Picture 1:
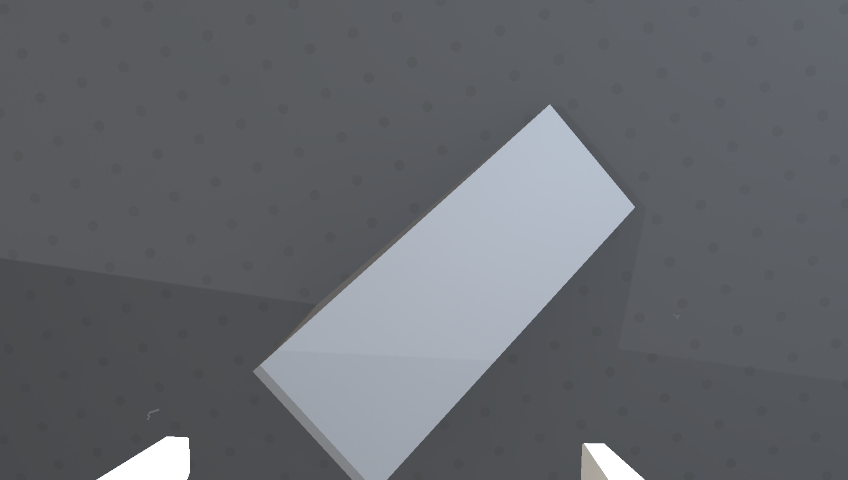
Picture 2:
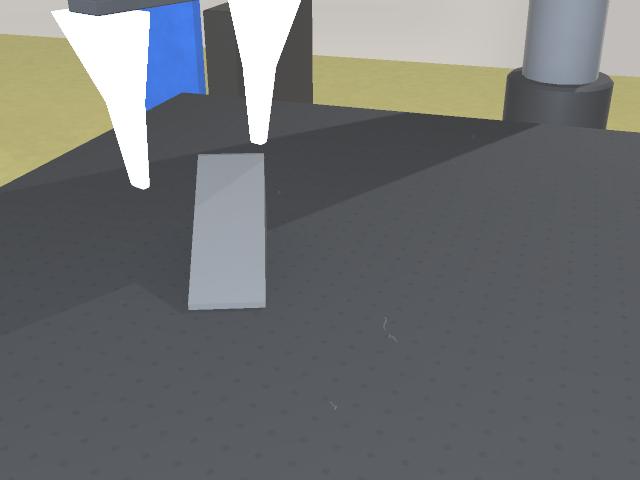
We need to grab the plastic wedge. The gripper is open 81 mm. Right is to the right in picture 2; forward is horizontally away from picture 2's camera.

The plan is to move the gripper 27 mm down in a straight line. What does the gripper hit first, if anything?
Nothing
